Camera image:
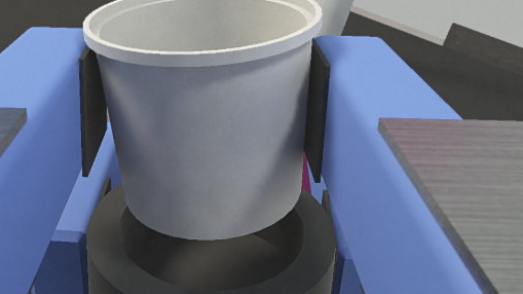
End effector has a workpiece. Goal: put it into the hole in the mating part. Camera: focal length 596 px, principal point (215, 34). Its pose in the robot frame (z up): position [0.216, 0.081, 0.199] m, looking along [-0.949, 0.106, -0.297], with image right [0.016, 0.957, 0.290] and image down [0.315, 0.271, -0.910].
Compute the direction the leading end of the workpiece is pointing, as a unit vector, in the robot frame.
[0.00, 0.34, -0.94]
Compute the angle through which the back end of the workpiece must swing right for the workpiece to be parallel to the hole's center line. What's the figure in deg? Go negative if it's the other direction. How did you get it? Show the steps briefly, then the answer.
Leading end at (213, 183)
30 mm back along its center line: (204, 39)
If it were straight, that would be at (218, 38)
The difference has a component of 14.2 px left
At about 5.55 px/mm, that's 14.2 / 5.55 = 2.6 mm
Its back end leans asin(2.6 / 30) = 5° that way, so its leading end points right
Final answer: +5
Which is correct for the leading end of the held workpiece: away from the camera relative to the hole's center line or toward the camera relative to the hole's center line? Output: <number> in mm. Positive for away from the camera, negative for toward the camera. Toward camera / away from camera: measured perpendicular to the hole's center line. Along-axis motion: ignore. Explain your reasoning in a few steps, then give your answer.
Leading end at (213, 183), hole at (211, 224)
Gap along the axis ≈ 10.5 mm
Pushed straight in, it lands at (211, 229)
Its miss has a component of 5.0 px toward the camera
Scale that way ≈ 3.06 px/mm
Offset = 5.0 / 3.06 = 1.6 mm
Final answer: -1.6
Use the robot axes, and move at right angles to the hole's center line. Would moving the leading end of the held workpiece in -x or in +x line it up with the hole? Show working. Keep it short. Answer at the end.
Move right ≈ 0.0 mm, along [0.03, 0.97, 0.26]
Move away from the camera ≈ 1.6 mm, along [-1.00, 0.03, 0.01]
x: 0.0 × 0.03 + 1.6 × -1.0 = -1.6 mm
Final answer: -x
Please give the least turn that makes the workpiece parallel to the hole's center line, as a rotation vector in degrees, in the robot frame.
[-5, 0, 0]
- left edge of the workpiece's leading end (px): (126, 187)
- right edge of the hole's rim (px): (303, 227)
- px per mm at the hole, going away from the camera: 3.0
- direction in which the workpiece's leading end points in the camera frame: [0.05, 0.95, 0.32]
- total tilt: 5°
